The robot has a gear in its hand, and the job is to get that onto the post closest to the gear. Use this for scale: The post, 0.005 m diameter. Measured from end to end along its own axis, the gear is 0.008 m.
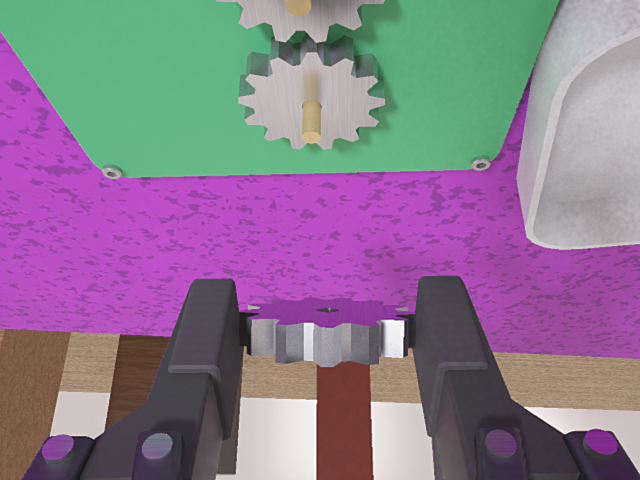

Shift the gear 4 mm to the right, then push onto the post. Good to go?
Not yet. That move goes the wrong way. Swing the gear's rear end 29.7° toward the viewer, pivoting on its leading end. Shift the gear 4 mm to the left. Then slide it straight on.
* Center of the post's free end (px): (311, 137)
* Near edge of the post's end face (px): (311, 131)
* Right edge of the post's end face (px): (320, 137)
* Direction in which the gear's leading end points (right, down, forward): [0.01, -1.00, -0.06]
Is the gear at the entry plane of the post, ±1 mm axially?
No
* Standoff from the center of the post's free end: 48 mm
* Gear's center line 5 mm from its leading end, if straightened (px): (327, 331)
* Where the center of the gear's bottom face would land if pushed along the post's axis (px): (327, 138)
